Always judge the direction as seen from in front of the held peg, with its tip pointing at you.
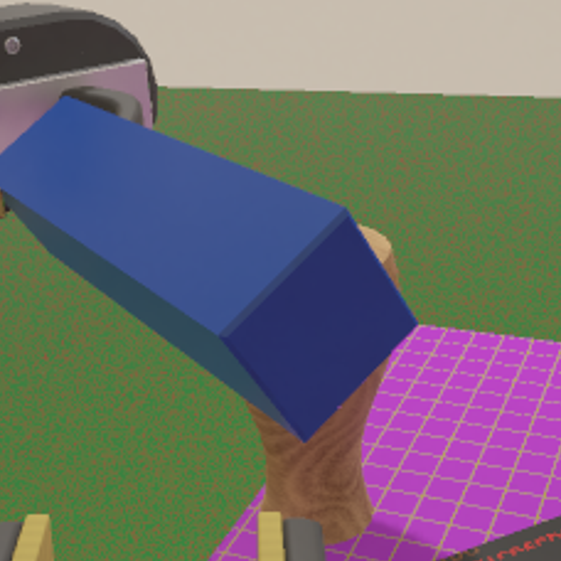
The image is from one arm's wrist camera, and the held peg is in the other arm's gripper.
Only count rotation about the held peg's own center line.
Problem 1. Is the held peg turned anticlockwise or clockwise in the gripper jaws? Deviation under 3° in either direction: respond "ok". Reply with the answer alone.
anticlockwise
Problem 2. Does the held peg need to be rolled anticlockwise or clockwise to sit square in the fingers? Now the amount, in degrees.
clockwise, 30.3°
